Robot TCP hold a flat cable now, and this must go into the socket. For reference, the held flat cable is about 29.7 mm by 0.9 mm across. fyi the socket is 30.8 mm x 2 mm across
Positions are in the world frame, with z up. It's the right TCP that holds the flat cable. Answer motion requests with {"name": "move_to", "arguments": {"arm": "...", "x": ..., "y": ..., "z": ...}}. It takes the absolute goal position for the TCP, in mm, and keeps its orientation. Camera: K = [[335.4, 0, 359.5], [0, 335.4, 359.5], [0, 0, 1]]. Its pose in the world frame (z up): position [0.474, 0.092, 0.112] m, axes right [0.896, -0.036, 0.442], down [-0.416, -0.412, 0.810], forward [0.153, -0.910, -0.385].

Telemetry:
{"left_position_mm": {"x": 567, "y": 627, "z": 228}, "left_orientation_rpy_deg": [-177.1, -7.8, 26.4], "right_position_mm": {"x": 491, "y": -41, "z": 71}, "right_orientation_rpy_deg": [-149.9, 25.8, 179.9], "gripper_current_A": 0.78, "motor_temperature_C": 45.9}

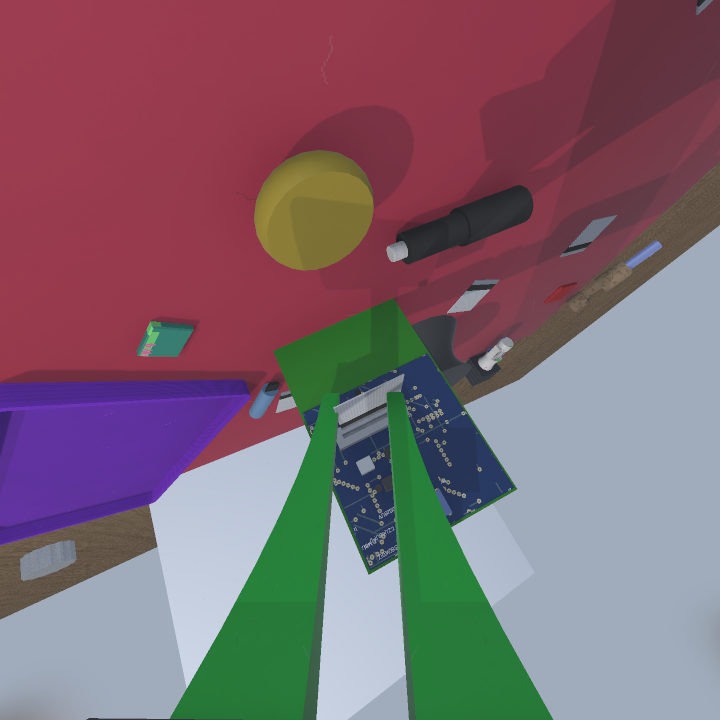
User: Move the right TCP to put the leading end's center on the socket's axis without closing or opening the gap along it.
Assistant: {"name": "move_to", "arguments": {"arm": "right", "x": 491, "y": -41, "z": 71}}

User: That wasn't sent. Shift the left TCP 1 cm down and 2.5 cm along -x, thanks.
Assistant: {"name": "move_to", "arguments": {"arm": "left", "x": 542, "y": 627, "z": 218}}
